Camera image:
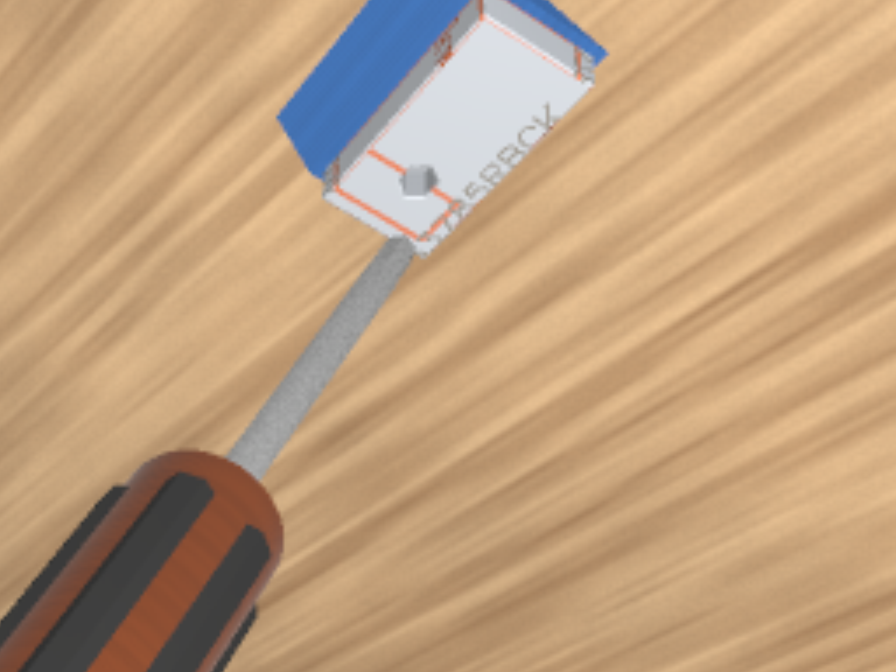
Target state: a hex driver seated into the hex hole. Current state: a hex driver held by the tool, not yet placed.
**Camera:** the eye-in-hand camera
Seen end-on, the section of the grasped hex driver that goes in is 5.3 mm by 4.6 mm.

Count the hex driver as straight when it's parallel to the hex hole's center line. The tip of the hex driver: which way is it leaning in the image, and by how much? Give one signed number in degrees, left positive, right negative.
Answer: -15°
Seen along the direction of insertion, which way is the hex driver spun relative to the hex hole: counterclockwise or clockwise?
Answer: It's spun counterclockwise.
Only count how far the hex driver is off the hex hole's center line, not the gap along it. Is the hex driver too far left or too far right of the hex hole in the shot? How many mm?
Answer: Left, 2.5 mm
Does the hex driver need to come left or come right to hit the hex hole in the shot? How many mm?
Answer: Right, 2.5 mm
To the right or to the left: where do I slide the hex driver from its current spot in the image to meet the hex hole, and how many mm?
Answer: To the right, 2.5 mm
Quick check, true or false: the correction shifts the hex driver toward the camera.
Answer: True
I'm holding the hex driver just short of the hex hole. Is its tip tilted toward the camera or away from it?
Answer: Away from the camera.
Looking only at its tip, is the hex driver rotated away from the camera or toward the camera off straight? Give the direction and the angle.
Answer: Away from the camera, 15°
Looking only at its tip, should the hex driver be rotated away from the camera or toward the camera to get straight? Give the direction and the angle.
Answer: Toward the camera, 15°
